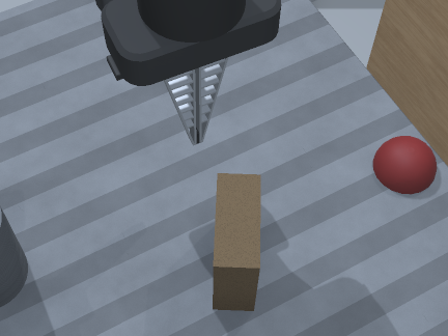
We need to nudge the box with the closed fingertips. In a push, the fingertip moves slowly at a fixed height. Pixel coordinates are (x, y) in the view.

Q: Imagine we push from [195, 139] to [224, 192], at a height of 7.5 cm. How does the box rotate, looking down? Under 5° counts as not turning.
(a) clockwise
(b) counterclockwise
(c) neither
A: c
